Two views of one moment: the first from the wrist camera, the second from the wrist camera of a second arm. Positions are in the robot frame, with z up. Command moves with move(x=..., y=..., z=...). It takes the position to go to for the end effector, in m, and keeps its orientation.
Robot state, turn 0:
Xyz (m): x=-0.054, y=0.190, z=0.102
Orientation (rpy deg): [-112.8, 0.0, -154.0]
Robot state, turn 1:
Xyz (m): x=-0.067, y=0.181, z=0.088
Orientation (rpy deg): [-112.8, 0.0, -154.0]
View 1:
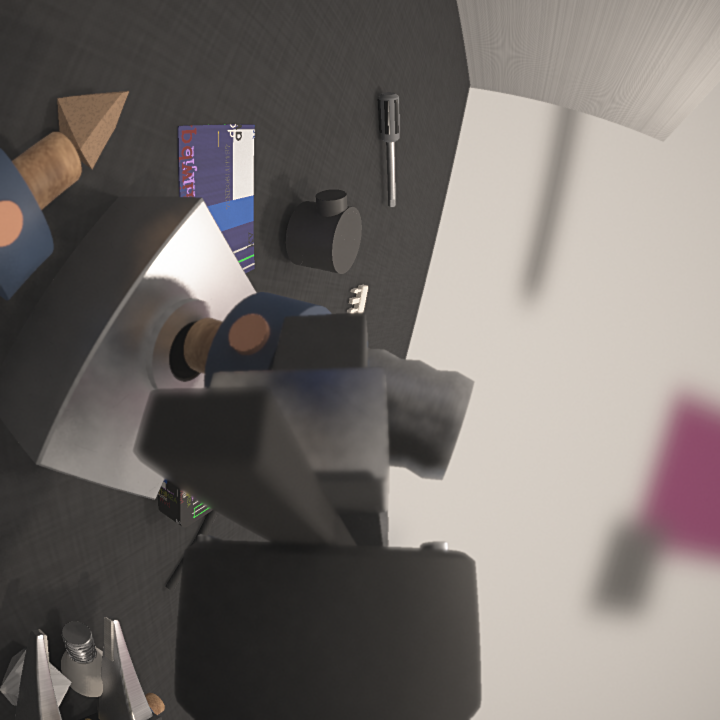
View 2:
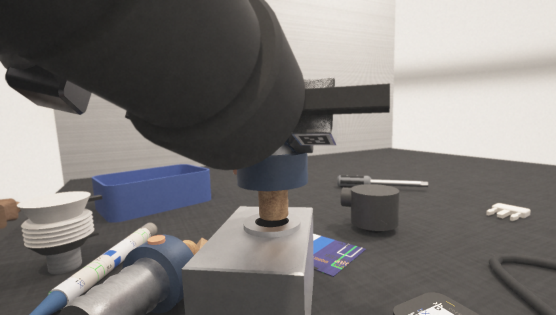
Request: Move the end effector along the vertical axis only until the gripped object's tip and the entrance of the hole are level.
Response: move(x=-0.067, y=0.181, z=0.086)
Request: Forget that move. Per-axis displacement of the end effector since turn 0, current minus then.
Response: x=-0.013, y=-0.009, z=-0.014
